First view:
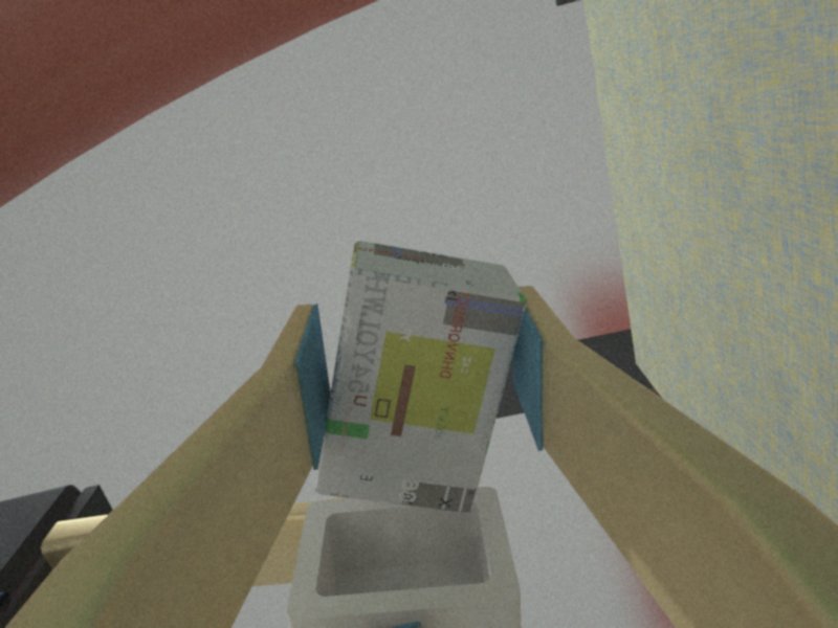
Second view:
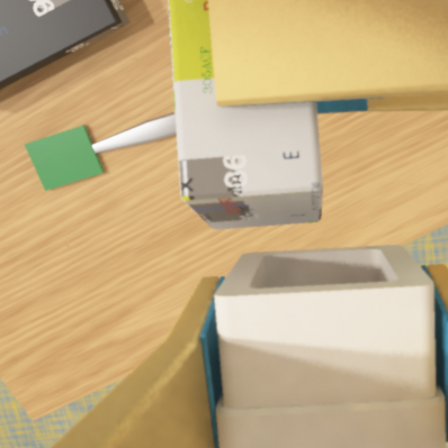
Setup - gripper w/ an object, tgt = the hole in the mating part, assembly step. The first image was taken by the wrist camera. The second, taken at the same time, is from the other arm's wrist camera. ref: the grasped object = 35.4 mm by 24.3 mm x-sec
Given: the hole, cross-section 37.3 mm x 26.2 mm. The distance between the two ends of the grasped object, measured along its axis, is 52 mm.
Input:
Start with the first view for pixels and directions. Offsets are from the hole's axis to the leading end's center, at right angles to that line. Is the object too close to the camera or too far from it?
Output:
Too far
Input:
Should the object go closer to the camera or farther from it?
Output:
Closer
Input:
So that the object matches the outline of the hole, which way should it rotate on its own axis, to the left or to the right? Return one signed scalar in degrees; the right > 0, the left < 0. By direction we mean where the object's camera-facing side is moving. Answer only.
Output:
-1.0
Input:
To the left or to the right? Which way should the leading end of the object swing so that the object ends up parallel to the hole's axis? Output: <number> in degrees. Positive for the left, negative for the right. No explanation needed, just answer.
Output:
-15.3
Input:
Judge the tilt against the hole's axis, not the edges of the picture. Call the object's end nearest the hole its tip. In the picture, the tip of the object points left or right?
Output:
left
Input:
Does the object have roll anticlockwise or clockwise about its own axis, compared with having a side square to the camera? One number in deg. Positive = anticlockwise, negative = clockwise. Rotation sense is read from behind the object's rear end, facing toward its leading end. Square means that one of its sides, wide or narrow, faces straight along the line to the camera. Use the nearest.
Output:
7.8
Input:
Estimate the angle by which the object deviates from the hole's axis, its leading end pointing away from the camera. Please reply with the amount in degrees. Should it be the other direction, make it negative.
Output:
-0.3
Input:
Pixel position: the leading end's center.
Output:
(393, 473)
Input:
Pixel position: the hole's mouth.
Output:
(402, 545)
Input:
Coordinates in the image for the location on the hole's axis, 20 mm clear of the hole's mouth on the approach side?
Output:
(394, 472)
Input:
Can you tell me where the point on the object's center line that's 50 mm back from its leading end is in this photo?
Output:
(434, 275)
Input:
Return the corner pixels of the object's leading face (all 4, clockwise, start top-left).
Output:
(325, 437), (457, 455), (469, 513), (317, 494)
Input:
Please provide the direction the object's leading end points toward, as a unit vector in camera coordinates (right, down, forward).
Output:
[-0.19, 0.92, 0.34]
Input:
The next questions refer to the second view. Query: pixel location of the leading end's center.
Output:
(259, 212)
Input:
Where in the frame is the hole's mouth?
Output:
(322, 266)
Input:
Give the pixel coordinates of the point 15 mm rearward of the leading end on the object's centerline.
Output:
(254, 137)
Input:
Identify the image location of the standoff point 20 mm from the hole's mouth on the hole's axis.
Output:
(317, 164)
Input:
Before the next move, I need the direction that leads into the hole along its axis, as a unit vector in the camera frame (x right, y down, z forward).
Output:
[0.06, 0.98, 0.20]
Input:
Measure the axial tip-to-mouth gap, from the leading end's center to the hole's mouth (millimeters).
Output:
11.4 mm
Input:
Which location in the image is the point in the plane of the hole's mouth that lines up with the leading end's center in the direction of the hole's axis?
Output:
(264, 270)
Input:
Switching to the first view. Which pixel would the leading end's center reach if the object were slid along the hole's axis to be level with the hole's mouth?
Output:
(397, 511)
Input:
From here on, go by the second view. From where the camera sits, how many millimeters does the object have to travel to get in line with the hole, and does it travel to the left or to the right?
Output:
11.6 mm, to the right
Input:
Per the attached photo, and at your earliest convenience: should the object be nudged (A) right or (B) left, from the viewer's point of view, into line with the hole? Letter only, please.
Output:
A
